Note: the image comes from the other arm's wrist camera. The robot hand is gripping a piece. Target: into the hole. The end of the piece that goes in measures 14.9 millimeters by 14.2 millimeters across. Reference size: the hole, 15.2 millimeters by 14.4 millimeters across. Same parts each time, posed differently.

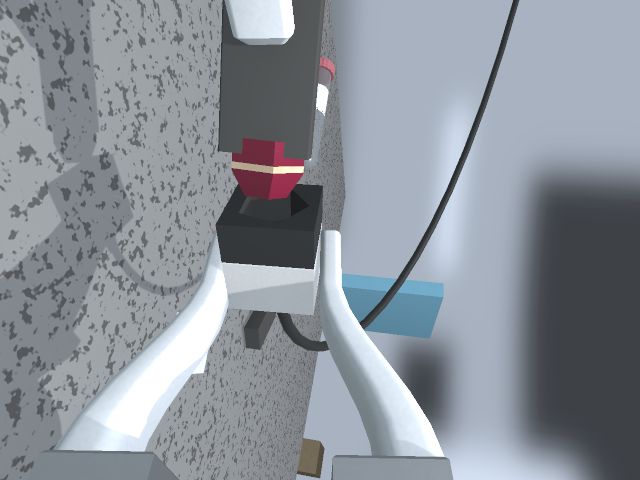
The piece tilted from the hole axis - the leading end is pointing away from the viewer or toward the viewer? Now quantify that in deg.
toward, 20°

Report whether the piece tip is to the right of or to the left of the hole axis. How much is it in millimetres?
left, 1.7 mm

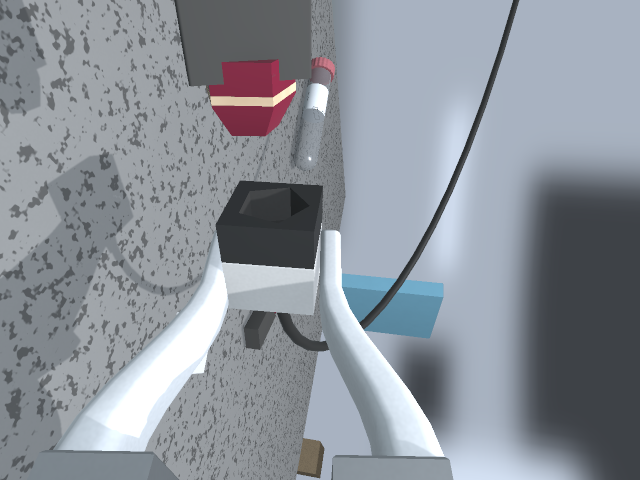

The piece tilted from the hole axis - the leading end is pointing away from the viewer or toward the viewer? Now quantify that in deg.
0°

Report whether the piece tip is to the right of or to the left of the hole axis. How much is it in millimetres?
left, 3.1 mm
